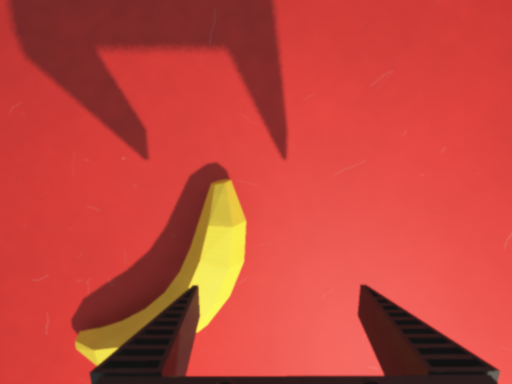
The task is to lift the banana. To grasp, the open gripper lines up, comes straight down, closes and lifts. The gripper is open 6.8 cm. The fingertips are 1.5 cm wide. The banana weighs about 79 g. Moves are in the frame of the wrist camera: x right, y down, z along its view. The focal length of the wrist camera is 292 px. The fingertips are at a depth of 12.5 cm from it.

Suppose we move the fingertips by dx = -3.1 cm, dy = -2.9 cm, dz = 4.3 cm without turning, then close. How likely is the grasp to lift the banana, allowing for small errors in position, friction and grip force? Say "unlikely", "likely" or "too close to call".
likely

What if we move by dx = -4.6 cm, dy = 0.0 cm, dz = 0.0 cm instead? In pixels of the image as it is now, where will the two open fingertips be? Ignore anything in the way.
[90, 300] and [250, 300]
